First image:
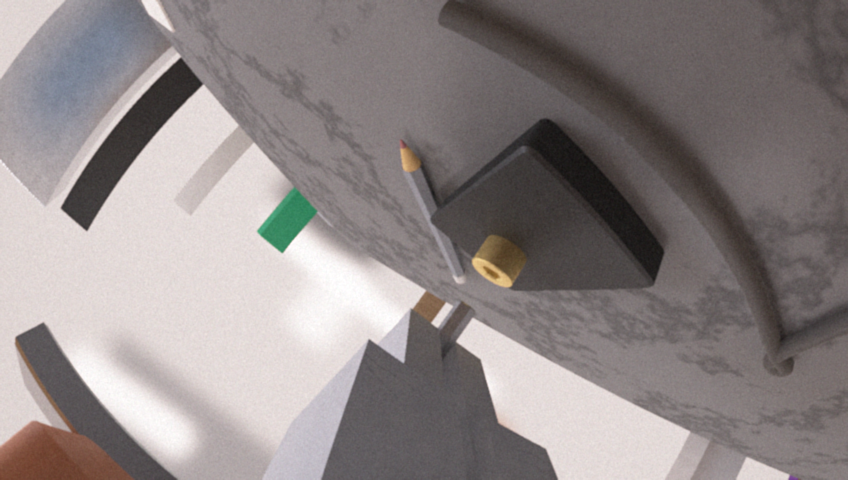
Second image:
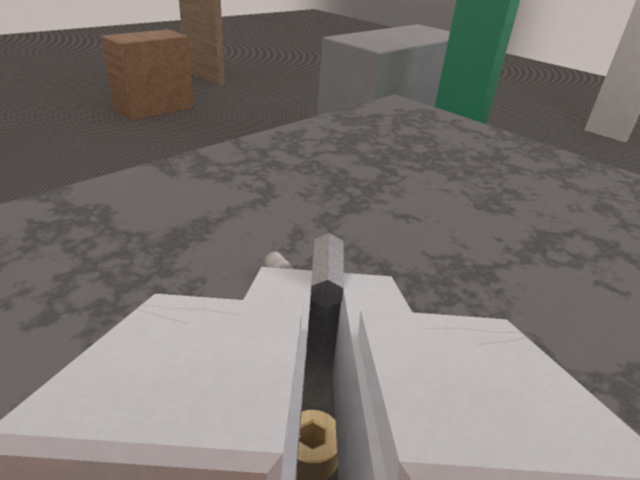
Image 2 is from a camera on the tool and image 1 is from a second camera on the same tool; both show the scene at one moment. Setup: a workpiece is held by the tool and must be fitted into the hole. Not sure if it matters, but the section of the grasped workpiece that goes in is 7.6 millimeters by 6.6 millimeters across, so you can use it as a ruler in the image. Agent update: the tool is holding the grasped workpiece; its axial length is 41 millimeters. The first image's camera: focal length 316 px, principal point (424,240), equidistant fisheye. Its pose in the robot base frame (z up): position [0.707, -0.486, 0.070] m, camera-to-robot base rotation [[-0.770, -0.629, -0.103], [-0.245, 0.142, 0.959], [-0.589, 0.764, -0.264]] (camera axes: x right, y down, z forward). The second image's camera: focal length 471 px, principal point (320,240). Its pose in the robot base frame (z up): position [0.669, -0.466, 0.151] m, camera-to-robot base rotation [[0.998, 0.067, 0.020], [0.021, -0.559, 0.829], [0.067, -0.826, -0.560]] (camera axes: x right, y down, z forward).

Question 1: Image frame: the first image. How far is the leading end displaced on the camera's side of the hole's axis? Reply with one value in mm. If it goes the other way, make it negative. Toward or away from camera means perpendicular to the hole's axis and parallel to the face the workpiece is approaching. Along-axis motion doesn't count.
-1.8

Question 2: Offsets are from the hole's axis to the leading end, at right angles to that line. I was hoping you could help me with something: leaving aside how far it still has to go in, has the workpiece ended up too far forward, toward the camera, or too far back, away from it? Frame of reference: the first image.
back

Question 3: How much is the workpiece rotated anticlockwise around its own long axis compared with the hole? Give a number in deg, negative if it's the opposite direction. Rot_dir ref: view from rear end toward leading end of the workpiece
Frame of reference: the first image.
-1

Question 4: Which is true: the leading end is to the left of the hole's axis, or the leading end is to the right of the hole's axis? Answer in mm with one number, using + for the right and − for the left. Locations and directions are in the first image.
-0.6

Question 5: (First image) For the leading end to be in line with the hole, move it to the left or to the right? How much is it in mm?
0.6 mm right
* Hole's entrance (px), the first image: (491,273)
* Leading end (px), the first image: (467,306)
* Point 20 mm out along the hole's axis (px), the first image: (456,323)
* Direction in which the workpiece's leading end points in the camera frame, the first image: [0.59, -0.76, 0.26]
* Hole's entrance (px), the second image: (312,434)
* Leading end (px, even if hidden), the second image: (316,396)
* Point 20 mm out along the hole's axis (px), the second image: (317,385)
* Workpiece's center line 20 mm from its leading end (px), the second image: (321,341)
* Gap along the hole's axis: 13.2 mm
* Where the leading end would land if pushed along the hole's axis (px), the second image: (312,427)
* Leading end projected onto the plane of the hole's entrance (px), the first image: (488,274)
